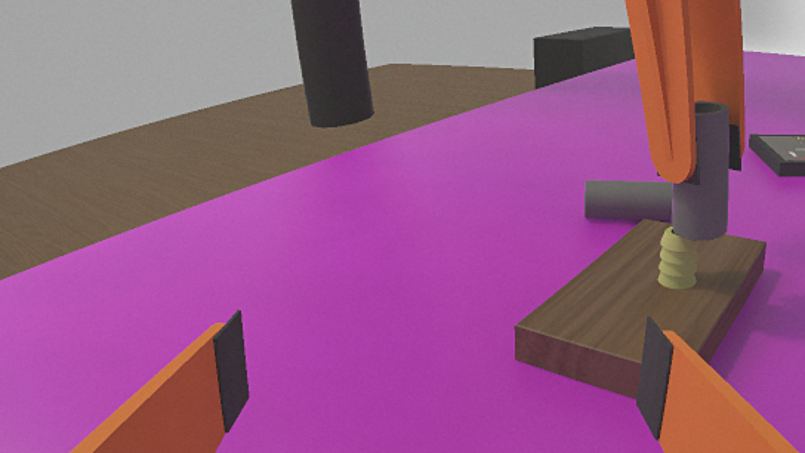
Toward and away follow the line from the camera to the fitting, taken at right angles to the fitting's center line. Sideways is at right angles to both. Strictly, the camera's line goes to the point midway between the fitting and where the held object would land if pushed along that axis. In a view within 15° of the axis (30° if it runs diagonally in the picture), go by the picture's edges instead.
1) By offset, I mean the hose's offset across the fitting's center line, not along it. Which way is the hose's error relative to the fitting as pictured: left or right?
Right
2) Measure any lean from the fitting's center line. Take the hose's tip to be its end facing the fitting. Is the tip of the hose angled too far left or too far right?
Too far right
